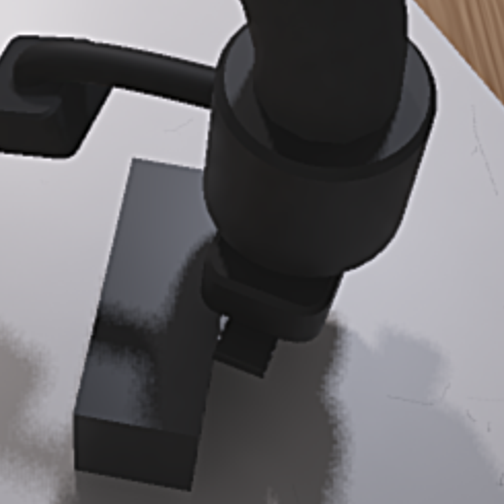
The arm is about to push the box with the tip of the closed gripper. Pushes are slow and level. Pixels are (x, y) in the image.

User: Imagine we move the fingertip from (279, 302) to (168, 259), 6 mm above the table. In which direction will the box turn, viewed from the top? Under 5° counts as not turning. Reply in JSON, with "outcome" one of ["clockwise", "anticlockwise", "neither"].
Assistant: {"outcome": "anticlockwise"}
